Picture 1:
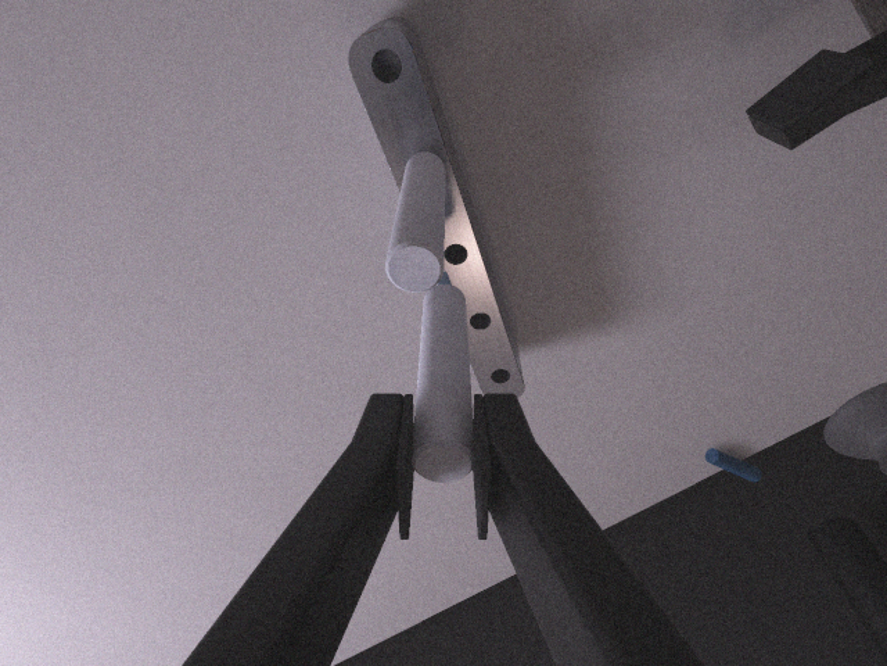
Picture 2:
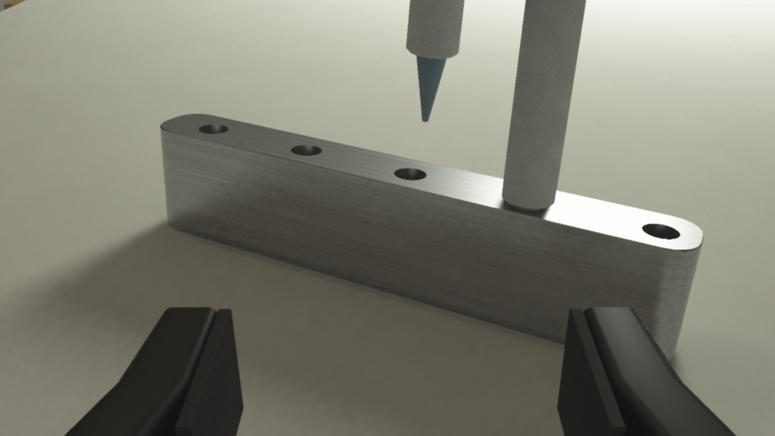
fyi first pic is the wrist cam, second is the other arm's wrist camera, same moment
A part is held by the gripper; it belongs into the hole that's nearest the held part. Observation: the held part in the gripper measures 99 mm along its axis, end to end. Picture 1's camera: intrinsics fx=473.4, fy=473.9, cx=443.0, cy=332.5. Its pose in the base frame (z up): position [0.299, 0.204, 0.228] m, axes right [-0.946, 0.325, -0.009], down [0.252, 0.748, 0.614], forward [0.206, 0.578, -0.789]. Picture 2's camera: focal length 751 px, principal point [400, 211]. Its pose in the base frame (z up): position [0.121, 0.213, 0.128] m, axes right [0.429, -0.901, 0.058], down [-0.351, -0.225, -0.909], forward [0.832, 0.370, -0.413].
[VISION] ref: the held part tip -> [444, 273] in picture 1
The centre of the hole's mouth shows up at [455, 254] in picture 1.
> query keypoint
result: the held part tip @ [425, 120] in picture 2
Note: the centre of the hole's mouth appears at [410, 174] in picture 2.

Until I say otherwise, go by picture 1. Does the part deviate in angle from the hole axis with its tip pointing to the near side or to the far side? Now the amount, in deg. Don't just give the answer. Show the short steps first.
If it were straight, the part would be seen about 31° from end-on
It's seen about 29° from end-on
Its rear end leans 31 - 29 = 2° to the near side, so its tip points to the far side
Final answer: Far side, 2 deg
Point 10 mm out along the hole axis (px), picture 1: [456, 265]
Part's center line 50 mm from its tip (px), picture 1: [444, 346]
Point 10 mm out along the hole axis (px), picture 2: [412, 144]
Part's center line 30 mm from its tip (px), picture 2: [434, 25]
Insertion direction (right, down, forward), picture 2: [-0.06, 0.91, 0.41]
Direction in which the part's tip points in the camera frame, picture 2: [-0.08, 0.90, 0.44]
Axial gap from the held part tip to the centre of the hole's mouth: 17.1 mm
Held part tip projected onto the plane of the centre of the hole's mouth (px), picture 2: [421, 171]
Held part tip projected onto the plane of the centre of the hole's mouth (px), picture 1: [445, 253]
